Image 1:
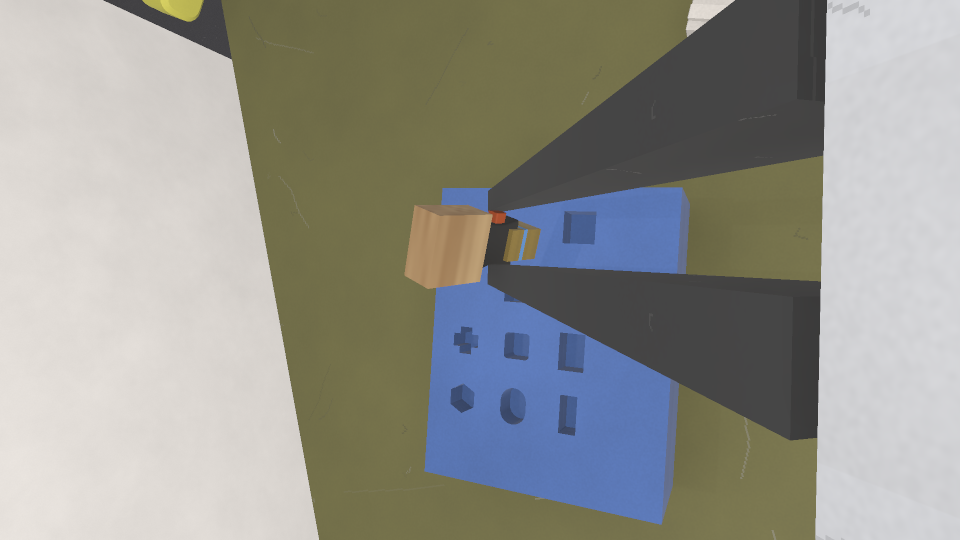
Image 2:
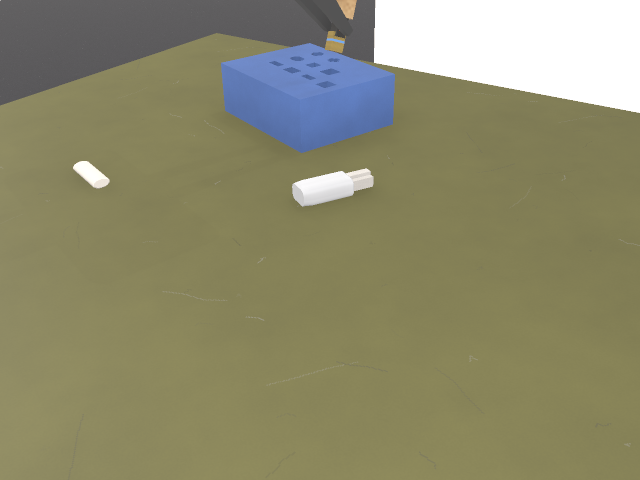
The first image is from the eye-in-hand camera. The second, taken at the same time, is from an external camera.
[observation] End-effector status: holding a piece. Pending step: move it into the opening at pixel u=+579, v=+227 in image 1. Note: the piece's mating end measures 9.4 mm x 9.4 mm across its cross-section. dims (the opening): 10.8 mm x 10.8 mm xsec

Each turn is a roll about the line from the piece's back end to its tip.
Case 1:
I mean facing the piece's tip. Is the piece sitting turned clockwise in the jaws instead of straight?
No
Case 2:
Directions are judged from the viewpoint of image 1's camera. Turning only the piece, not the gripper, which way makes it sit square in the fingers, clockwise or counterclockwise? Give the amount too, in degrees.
Counterclockwise, 18 deg
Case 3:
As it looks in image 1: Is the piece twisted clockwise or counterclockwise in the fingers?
Clockwise
